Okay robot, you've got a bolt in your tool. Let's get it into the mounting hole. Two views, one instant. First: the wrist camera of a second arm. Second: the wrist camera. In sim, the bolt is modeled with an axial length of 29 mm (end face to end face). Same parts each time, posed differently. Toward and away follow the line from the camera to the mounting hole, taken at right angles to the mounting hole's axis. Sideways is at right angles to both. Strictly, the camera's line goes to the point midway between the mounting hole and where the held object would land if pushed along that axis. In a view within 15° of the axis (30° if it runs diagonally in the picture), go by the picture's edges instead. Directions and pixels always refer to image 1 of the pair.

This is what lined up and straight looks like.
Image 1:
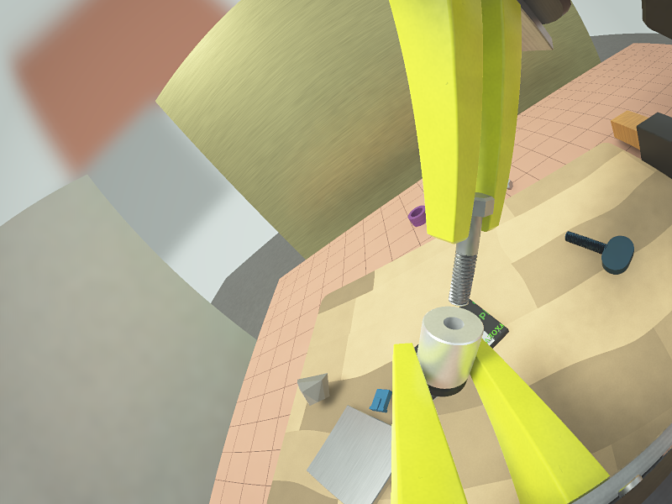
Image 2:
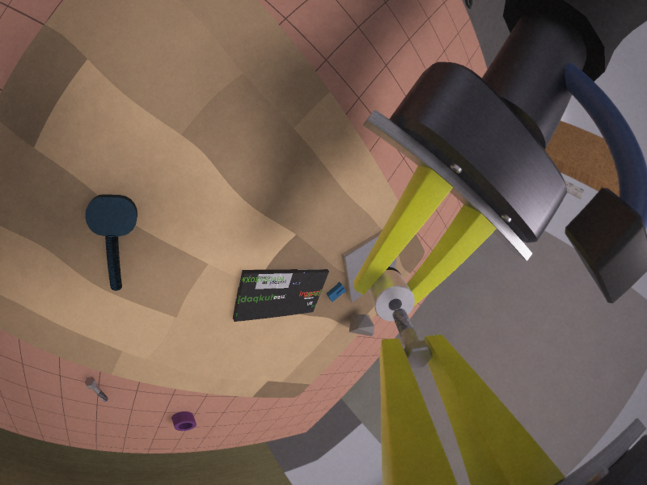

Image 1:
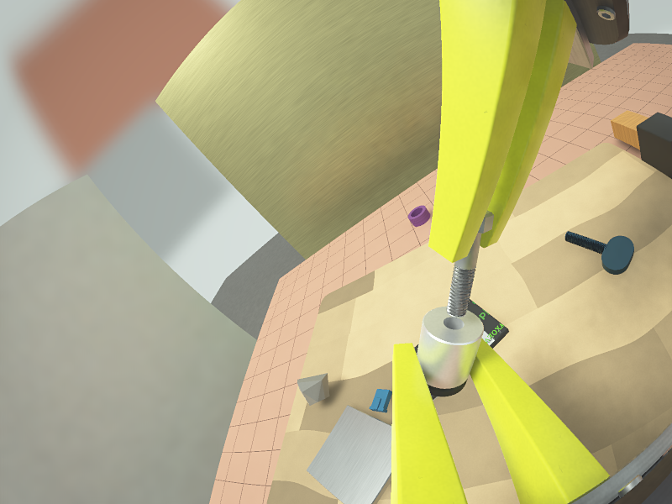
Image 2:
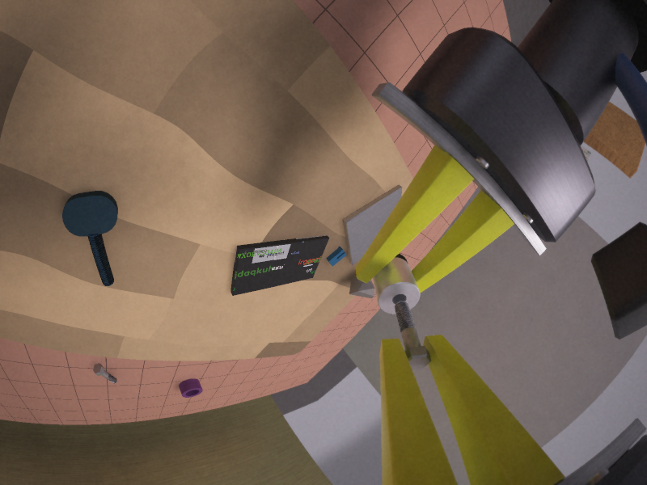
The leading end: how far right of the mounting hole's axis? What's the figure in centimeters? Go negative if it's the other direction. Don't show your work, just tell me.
0.00

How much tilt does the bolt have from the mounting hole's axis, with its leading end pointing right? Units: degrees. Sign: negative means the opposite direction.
-0.6

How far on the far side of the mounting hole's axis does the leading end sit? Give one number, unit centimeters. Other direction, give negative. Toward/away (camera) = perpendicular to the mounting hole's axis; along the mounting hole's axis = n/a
0.00
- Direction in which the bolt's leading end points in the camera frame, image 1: [0.02, 0.92, 0.38]

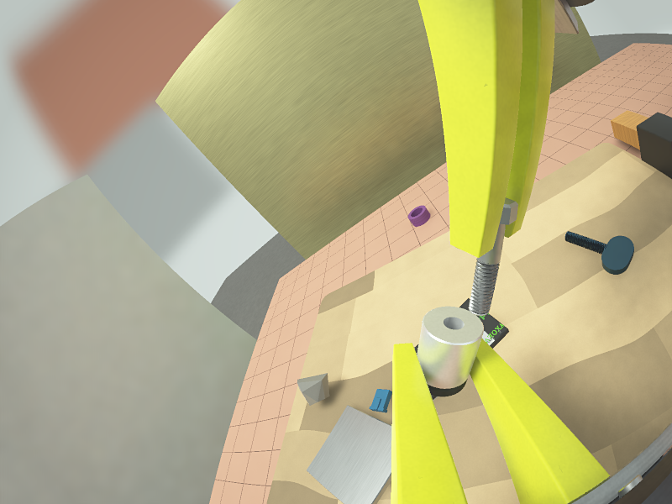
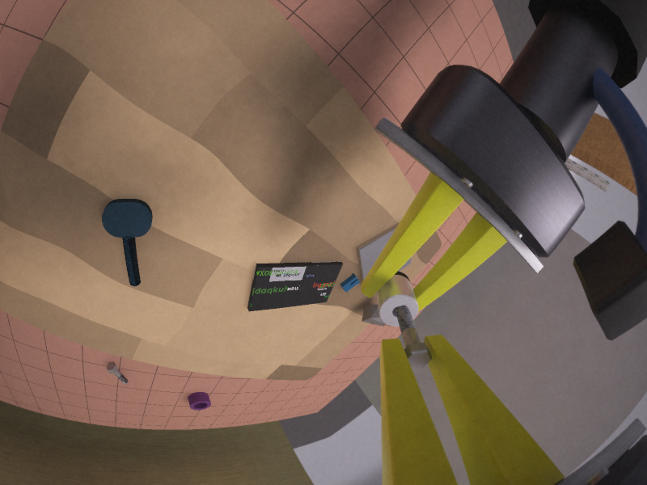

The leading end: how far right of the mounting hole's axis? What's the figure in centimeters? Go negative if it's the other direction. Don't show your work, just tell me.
0.60

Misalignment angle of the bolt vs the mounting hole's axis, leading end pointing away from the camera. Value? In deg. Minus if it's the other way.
2.4

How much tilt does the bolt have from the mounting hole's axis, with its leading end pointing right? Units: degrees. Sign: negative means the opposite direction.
1.2

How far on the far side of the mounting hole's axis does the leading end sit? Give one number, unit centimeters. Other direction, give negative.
-0.25
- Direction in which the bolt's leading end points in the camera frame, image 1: [0.07, 0.91, 0.41]
